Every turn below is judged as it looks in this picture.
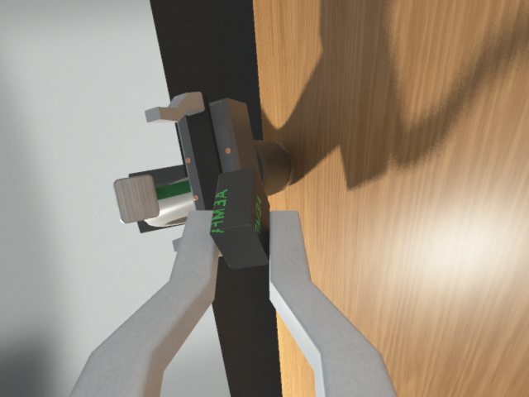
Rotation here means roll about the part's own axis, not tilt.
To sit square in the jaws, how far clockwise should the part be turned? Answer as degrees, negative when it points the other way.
16
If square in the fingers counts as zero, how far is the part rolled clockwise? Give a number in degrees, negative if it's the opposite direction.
-16
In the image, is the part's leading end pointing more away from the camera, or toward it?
away
